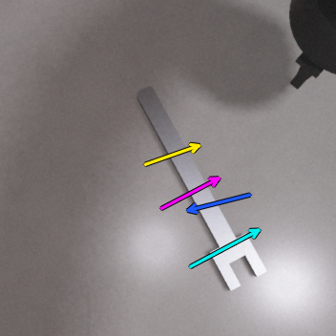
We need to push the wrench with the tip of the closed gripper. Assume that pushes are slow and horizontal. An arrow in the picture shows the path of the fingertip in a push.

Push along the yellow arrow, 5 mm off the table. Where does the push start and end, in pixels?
From (145, 164) to (198, 145)

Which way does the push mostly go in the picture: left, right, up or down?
right

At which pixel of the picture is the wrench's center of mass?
(199, 192)

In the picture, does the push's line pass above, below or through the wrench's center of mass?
Above it

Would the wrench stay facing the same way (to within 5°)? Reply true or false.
false
